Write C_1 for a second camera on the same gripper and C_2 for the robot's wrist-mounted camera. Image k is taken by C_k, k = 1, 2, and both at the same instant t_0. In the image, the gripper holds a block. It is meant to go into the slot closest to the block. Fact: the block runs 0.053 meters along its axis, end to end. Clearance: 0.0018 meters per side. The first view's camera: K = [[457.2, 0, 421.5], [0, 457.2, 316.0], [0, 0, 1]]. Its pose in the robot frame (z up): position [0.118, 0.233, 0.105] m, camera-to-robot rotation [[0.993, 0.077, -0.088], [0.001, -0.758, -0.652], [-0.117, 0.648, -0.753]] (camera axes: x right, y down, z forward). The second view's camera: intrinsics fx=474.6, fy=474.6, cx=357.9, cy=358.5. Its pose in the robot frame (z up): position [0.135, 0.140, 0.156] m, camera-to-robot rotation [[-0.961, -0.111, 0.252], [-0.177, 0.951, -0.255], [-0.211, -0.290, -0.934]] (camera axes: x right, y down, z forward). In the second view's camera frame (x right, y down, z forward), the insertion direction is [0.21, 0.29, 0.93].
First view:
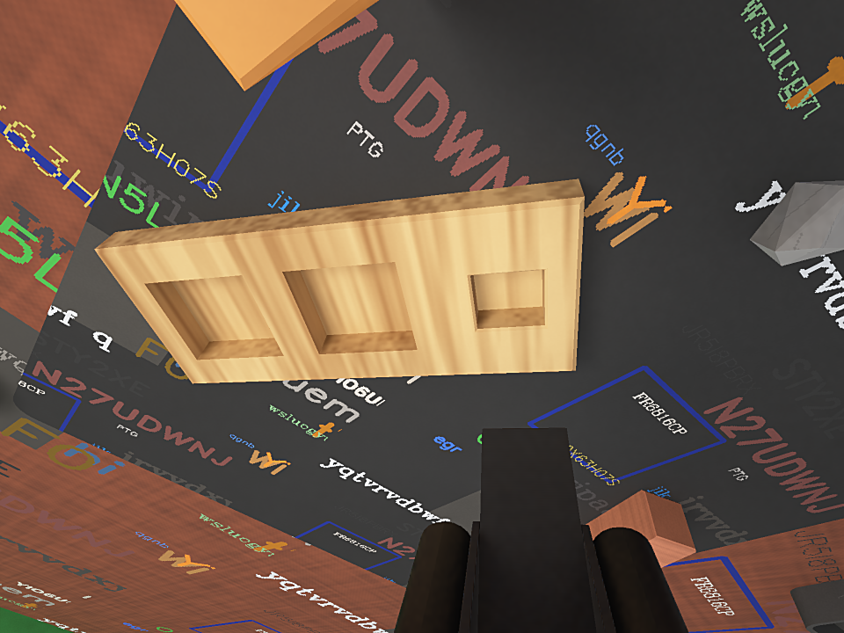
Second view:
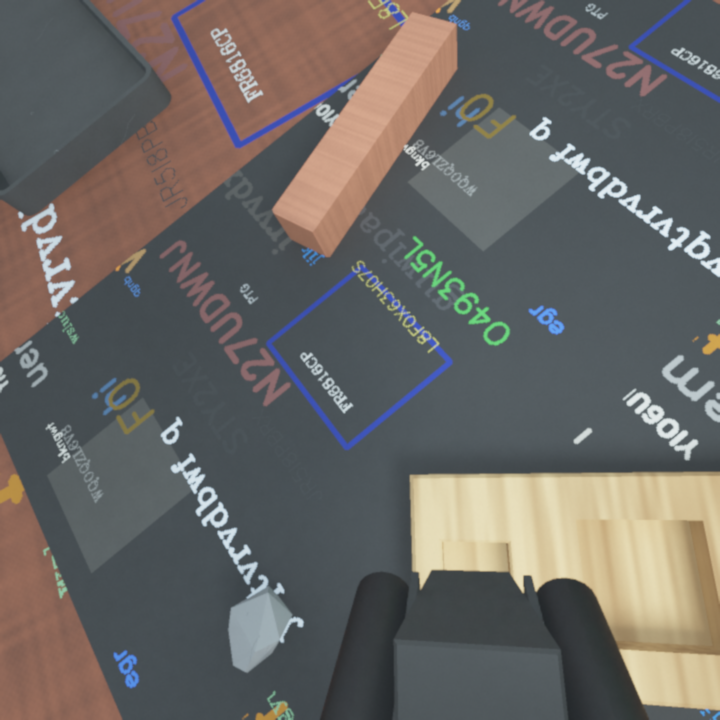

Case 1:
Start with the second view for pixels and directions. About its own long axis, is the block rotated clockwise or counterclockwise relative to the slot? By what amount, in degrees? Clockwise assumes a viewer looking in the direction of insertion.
0°
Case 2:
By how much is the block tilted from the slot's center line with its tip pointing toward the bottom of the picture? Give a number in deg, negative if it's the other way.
0
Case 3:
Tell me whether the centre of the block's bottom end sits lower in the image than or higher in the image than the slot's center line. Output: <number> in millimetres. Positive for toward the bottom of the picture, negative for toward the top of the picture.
0
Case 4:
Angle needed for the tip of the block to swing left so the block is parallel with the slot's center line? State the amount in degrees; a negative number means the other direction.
0
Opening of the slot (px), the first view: (508, 302)
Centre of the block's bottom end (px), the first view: (525, 450)
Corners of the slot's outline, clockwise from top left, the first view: (470, 277), (544, 271), (545, 326), (477, 330)
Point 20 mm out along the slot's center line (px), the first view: (511, 357)
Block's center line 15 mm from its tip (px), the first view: (529, 531)
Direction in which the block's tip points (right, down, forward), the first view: [0.12, -0.65, 0.75]
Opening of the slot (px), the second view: (476, 577)
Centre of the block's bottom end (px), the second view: (472, 612)
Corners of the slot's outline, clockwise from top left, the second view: (441, 541), (508, 542), (514, 616), (445, 612)
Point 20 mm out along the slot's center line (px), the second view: (478, 589)
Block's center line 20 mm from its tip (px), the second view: (473, 640)
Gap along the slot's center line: 44 mm
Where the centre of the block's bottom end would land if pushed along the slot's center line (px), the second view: (470, 578)
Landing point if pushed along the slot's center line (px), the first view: (515, 301)
